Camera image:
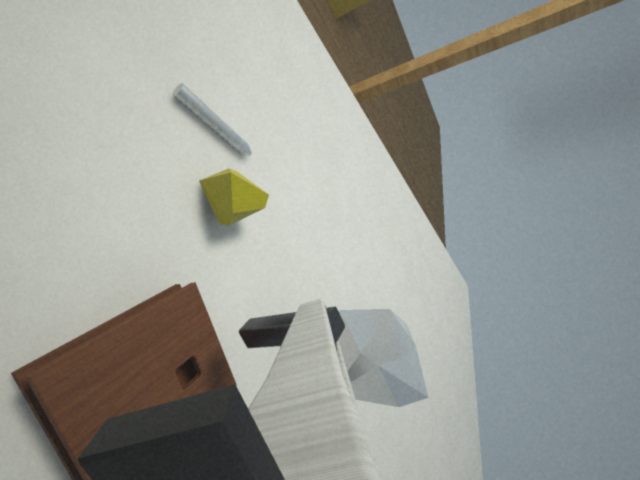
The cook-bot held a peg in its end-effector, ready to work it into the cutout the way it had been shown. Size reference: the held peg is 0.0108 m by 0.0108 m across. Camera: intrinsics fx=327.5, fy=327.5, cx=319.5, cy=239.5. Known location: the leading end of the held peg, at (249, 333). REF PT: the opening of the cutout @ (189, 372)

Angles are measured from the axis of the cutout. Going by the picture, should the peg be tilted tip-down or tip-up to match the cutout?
tip-up
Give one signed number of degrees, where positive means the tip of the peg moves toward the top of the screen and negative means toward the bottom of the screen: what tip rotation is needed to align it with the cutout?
5
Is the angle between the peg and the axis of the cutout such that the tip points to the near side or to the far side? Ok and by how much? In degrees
4 degrees to the far side
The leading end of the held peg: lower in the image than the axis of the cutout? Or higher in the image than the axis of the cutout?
Higher
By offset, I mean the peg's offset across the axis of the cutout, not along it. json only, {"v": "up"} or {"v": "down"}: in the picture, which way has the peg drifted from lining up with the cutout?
{"v": "up"}
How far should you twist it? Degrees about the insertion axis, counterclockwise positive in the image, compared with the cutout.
-5
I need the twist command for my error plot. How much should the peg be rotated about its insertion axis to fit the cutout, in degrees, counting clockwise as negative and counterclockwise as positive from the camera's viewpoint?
-5°
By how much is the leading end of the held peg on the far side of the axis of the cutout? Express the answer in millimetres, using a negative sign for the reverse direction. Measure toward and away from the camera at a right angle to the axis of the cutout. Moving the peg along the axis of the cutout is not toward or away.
8.5
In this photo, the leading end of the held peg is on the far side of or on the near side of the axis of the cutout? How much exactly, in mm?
8.5 mm to the far side
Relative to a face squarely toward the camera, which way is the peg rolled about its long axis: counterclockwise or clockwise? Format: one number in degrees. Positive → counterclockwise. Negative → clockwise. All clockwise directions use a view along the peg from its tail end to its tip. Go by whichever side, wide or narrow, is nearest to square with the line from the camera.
34
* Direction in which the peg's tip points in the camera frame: [-0.81, 0.23, 0.54]
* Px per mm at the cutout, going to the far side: 1.8
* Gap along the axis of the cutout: 27.8 mm
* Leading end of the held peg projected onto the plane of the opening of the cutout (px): (210, 332)
